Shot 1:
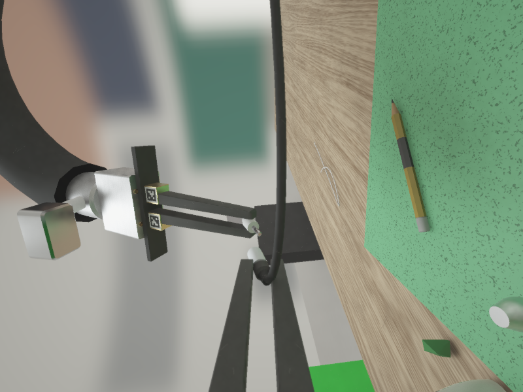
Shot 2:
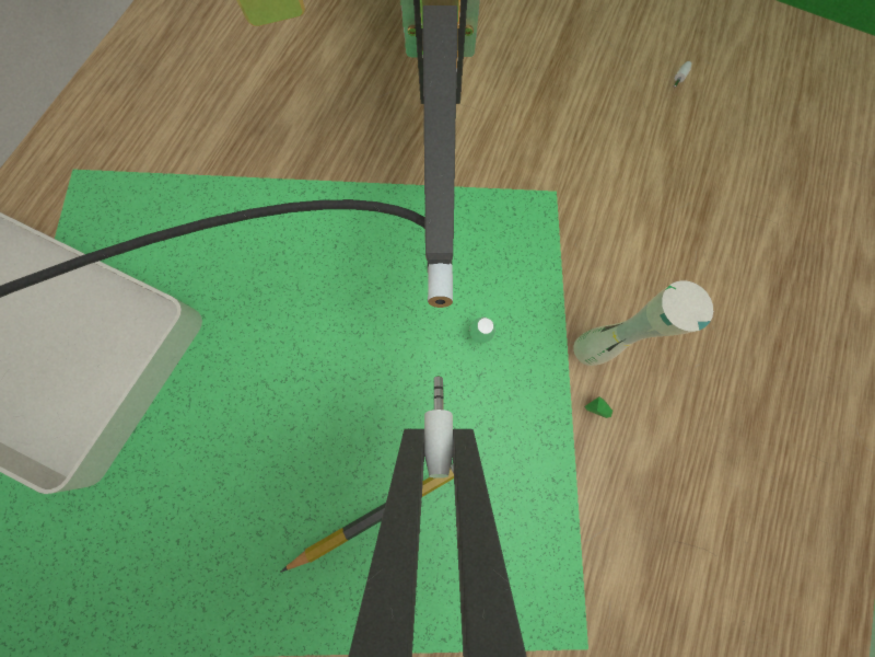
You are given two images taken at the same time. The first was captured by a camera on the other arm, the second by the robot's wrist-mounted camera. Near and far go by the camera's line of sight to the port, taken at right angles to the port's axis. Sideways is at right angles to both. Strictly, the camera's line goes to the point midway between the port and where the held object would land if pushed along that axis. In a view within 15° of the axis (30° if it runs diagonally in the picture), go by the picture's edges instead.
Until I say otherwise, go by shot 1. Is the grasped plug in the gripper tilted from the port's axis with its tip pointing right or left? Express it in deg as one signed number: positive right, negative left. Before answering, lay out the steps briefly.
Tip at x=259, y=234
30 mm back along its center line: x=247, y=220
If it were straight, that would be at x=251, y=219
The difference has a component of 4.1 px left
At about 1.18 px/mm, that's 4.1 / 1.18 = 3.5 mm
Its tail end leans asin(3.5 / 30) = 7° that way, so its tip points right
=> +7
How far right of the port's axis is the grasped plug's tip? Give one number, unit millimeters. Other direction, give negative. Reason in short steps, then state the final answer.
Tip at x=259, y=234, port at x=254, y=253
Gap along the axis ≈ 25.6 mm
Pushed straight in, it lands at x=269, y=250
Its miss has a component of 14.4 px right
Scale that way ≈ 1.58 px/mm
Offset = 14.4 / 1.58 = 9.1 mm
=> +9.1
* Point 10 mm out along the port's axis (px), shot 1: x=251, y=246
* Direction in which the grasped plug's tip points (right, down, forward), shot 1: [0.36, 0.24, -0.90]
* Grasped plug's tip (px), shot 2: x=438, y=377
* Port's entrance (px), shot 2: x=440, y=301
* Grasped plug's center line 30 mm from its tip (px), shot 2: x=438, y=462
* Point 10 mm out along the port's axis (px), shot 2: x=440, y=326
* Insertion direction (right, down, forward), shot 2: [0.01, -0.92, 0.40]
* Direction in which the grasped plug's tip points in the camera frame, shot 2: [0.00, -0.86, 0.51]
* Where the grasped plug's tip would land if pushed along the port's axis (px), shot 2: x=438, y=313
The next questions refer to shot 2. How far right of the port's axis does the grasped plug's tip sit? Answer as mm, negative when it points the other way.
-0.6
